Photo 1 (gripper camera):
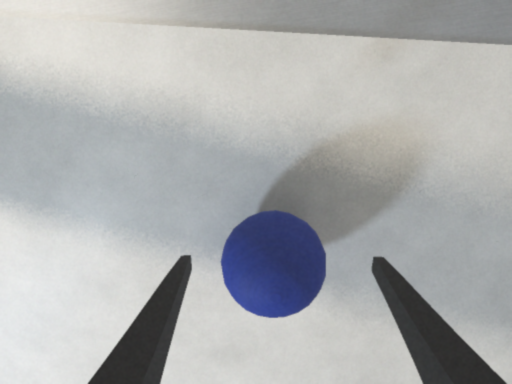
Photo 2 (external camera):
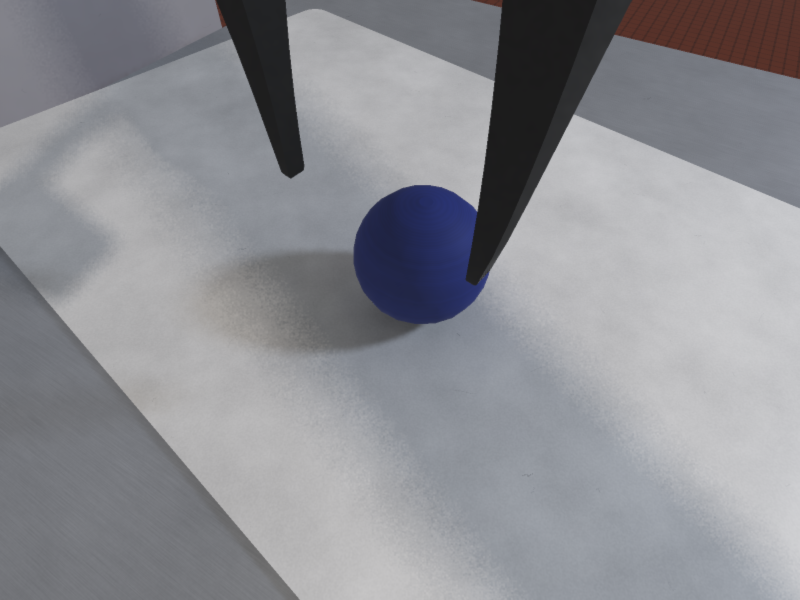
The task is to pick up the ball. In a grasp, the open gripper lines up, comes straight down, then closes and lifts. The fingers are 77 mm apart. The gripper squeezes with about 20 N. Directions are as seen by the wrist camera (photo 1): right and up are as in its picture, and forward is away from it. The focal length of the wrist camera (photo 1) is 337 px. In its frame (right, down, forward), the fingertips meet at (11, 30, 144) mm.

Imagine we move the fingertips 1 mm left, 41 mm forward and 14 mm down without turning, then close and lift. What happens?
It's held firmly, and lifts cleanly.
